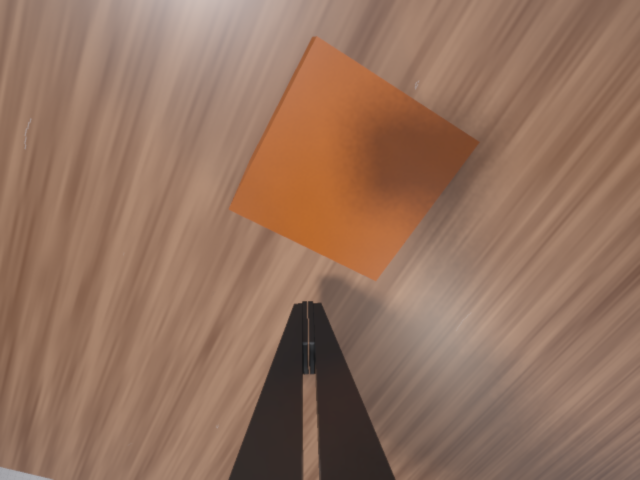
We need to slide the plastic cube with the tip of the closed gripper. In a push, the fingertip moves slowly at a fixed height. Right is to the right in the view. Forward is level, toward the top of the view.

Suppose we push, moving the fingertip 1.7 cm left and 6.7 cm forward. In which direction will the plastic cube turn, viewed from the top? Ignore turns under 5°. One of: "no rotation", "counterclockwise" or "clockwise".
clockwise

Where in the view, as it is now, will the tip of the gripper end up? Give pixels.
(251, 146)

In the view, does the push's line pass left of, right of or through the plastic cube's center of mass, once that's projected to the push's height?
Left of it

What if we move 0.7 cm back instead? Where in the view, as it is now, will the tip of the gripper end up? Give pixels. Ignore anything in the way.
(308, 329)

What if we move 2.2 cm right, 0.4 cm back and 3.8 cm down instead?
(351, 273)

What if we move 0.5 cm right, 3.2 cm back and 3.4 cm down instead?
(318, 324)

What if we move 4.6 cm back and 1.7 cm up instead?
(310, 431)
